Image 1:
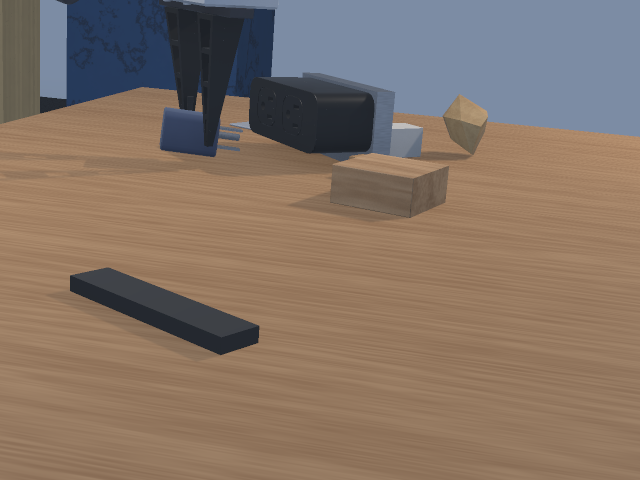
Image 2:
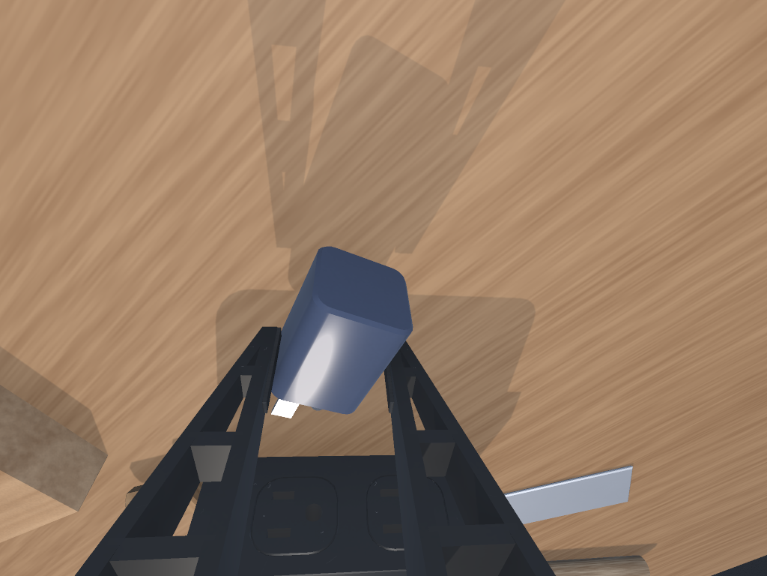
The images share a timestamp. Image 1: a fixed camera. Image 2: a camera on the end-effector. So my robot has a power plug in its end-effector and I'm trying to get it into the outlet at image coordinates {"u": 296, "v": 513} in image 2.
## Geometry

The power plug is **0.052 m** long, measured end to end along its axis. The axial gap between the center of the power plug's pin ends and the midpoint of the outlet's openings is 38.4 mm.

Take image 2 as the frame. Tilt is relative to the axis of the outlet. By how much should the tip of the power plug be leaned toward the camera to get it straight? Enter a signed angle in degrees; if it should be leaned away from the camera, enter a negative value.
8.2°
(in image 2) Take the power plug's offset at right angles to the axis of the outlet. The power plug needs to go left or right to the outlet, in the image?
Left
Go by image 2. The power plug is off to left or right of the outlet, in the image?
Right
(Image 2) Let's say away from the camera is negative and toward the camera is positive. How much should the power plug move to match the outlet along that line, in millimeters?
+16 mm
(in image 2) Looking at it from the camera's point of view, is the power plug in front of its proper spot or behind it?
behind
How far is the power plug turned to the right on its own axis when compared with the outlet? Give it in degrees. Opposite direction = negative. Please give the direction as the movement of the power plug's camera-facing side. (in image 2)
0.1
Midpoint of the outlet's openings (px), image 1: (292, 115)
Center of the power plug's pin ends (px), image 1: (240, 139)
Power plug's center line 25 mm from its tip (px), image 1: (203, 133)
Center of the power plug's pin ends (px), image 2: (299, 401)
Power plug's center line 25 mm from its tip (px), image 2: (326, 352)
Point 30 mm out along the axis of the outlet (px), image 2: (294, 460)
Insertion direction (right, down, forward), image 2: [-0.09, 0.83, 0.55]
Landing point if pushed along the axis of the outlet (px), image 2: (300, 470)
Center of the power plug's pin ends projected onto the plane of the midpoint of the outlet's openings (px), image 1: (290, 137)
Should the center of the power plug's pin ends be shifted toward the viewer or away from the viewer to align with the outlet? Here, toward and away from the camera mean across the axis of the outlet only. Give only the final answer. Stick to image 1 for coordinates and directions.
Toward
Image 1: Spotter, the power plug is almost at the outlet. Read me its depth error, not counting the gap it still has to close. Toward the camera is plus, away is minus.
-3 mm
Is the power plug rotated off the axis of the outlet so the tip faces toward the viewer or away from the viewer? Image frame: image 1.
Toward
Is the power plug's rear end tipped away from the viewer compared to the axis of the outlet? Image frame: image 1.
Yes
